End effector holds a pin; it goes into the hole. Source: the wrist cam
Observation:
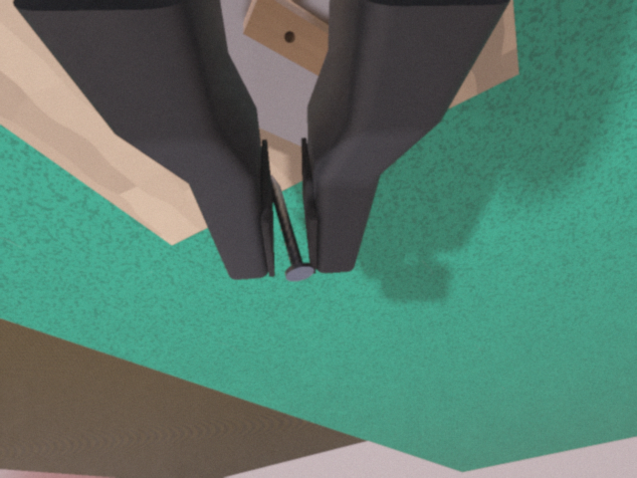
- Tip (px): (271, 175)
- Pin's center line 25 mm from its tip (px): (298, 267)
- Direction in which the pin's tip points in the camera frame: [-0.28, -0.82, 0.51]
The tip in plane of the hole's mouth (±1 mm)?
No
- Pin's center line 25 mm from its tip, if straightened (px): (275, 260)
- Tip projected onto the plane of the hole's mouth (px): (265, 46)
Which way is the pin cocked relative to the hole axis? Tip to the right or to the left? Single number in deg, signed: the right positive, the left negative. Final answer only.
-9
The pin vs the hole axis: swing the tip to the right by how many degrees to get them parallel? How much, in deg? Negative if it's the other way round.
9
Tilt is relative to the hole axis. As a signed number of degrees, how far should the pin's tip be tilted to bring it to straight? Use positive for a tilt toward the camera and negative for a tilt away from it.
-9°
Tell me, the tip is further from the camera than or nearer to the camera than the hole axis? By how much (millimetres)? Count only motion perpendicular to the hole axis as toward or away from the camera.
Further, 2.5 mm
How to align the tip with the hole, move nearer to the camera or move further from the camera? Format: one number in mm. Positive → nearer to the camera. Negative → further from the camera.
2.5
